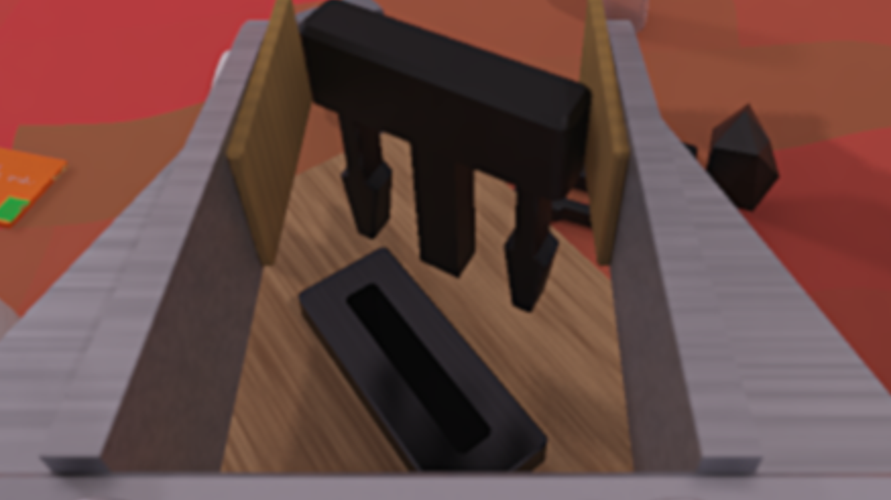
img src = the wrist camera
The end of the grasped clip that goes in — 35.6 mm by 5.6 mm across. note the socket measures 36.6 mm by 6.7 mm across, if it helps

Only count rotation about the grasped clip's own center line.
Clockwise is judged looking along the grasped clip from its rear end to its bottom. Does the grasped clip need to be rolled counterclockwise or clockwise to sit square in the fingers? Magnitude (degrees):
28.2 degrees counterclockwise

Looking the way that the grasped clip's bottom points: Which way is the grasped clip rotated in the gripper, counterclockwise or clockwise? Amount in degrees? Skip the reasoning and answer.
28.2 degrees clockwise

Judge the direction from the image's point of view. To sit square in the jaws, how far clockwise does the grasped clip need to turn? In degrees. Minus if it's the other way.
-28.2
